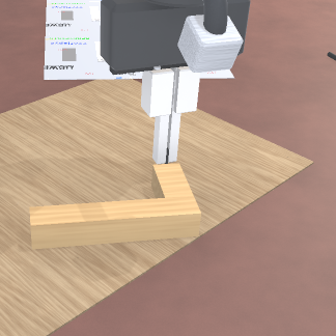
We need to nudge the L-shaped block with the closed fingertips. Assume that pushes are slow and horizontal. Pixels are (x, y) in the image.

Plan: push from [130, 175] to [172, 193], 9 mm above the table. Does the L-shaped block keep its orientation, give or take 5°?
No.
